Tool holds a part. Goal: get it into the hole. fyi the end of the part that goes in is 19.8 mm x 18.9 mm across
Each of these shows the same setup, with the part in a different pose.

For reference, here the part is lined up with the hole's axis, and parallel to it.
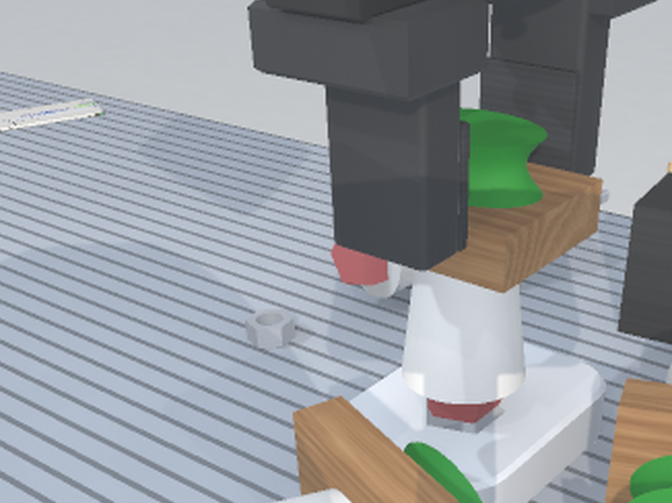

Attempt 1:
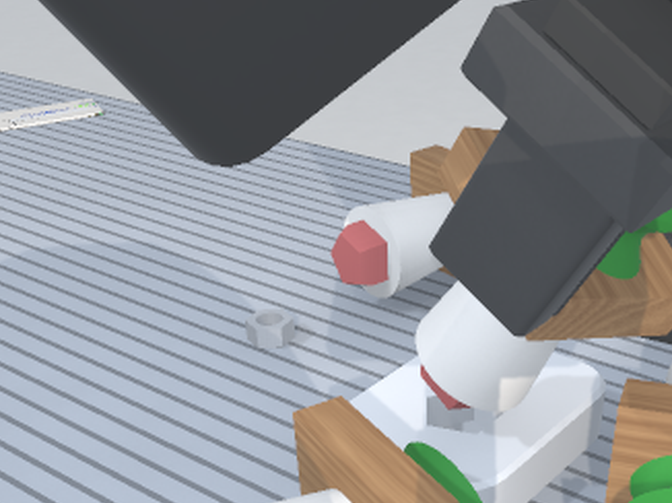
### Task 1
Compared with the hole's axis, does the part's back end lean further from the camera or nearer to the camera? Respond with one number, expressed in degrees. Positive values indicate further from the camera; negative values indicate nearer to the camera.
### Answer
-16

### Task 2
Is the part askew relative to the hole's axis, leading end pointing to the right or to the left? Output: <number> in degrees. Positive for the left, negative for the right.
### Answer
26

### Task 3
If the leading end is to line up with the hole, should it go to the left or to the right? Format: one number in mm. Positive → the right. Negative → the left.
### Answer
2.0

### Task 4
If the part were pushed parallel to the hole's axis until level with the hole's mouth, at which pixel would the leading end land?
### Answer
(453, 421)

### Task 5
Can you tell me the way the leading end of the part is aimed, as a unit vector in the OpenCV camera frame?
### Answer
[-0.40, 0.52, 0.75]

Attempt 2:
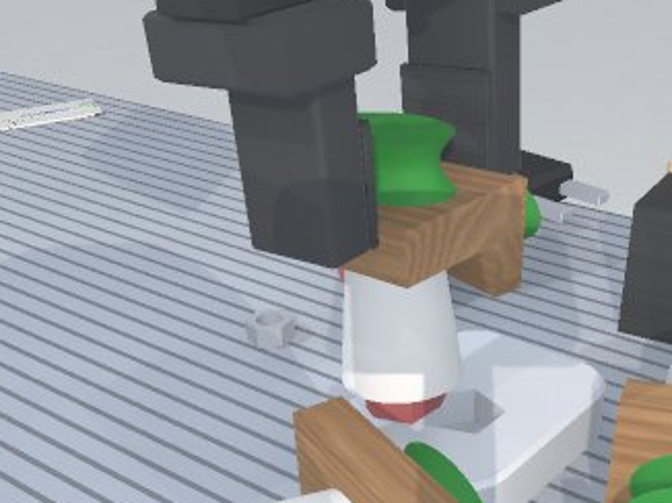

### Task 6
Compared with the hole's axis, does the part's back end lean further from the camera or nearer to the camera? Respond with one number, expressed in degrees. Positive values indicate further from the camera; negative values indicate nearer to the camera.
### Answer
2

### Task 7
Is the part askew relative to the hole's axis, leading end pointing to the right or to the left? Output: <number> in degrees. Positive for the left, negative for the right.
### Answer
-3

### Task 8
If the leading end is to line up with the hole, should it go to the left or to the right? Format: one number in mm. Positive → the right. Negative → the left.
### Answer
14.0

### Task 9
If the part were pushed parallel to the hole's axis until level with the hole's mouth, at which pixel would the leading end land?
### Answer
(404, 409)

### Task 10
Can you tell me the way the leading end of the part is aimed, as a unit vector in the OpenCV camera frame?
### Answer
[0.08, 0.82, 0.57]

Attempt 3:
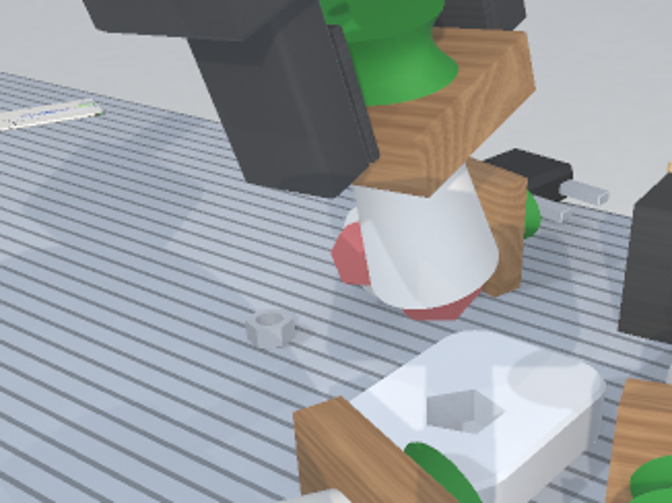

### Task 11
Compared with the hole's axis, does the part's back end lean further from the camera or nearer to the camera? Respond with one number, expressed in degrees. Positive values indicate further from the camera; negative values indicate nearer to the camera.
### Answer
-11

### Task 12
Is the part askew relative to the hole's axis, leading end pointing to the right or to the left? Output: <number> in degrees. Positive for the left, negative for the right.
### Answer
-13

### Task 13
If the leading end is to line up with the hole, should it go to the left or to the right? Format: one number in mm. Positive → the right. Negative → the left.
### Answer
5.0

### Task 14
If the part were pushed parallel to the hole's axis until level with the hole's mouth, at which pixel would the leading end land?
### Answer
(442, 402)

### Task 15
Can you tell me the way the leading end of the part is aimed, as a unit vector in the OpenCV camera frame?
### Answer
[0.27, 0.65, 0.71]

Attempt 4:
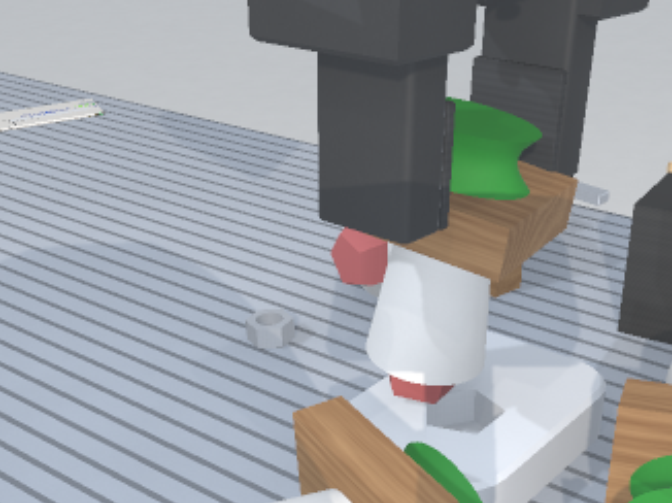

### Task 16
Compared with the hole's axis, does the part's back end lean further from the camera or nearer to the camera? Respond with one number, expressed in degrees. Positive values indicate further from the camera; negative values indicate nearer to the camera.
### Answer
-1

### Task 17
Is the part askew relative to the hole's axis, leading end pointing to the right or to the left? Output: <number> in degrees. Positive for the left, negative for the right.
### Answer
8

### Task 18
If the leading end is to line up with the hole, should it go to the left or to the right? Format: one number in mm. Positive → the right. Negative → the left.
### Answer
10.5

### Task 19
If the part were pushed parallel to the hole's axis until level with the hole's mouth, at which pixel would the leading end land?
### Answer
(419, 392)

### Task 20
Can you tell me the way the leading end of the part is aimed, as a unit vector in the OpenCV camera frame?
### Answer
[-0.11, 0.78, 0.62]

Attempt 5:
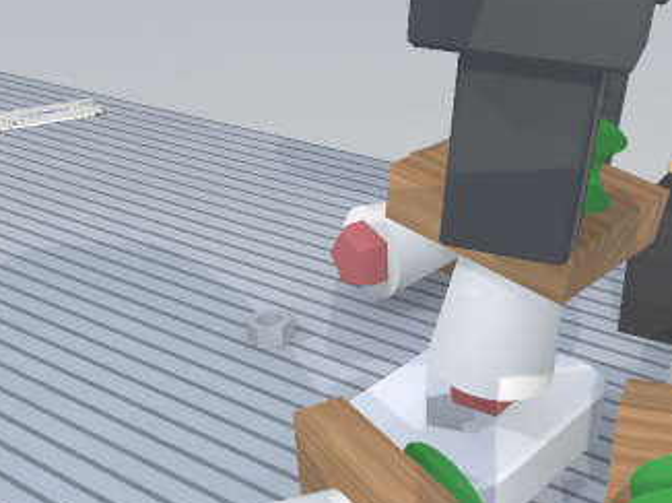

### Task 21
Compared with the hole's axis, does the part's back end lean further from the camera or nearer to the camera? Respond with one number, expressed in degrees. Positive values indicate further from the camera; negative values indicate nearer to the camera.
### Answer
-5

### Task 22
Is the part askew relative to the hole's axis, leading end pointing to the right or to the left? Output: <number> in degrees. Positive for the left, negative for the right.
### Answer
8

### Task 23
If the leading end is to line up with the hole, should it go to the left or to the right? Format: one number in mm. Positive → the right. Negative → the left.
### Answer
-4.9

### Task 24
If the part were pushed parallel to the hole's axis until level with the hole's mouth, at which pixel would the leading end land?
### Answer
(482, 417)

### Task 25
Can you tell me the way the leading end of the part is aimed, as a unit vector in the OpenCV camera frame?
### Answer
[-0.10, 0.72, 0.69]

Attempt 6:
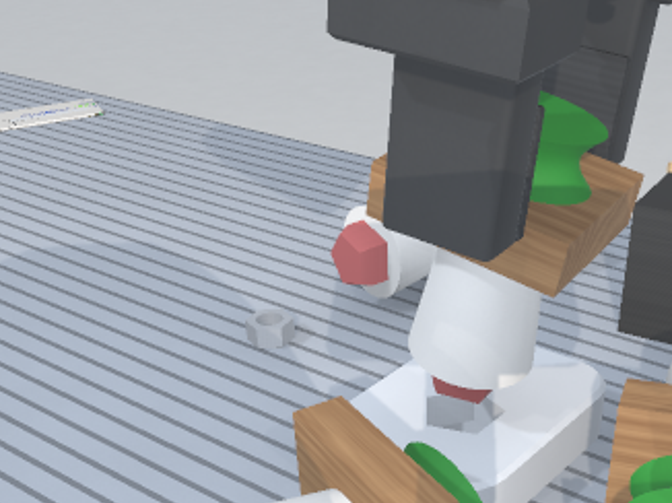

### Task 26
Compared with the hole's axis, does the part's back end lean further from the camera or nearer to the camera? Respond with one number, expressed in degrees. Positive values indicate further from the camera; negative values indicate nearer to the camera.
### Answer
-7

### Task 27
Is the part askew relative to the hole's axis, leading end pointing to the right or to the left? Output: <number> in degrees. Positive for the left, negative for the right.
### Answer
9

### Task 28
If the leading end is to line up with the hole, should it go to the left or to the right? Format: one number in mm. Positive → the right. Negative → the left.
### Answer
-0.1

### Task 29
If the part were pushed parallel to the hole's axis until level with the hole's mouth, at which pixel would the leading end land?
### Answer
(462, 410)

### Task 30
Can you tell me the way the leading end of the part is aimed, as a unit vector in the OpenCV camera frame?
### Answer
[-0.11, 0.70, 0.71]
